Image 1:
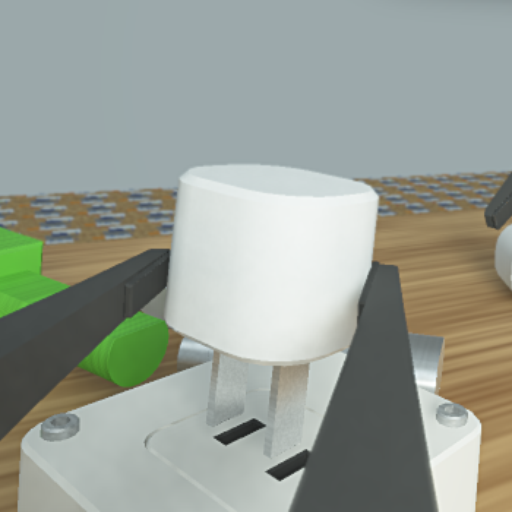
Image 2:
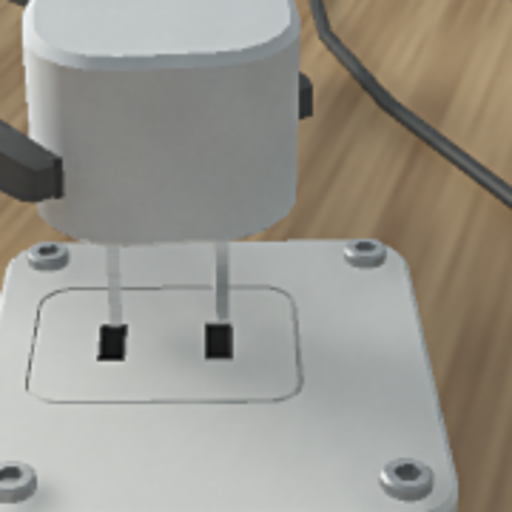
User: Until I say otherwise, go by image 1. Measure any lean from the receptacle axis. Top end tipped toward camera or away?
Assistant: away
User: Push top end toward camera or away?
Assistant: toward
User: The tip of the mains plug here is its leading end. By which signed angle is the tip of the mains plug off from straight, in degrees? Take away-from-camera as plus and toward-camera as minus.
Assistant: -2°
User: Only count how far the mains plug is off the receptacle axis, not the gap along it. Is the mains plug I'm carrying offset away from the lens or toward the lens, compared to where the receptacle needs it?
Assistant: It's offset toward the lens.
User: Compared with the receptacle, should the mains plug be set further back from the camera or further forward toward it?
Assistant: Further back
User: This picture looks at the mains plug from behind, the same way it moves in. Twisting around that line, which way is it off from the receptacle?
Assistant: Counterclockwise.
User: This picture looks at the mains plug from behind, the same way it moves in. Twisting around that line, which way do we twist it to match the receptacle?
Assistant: Clockwise.
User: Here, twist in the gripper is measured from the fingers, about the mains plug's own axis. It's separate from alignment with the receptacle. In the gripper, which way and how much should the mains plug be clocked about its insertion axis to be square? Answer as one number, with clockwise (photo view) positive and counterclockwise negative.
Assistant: -32°
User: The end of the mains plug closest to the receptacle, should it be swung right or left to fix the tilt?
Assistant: It should be swung right.
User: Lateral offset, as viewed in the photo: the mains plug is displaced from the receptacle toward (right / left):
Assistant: Left
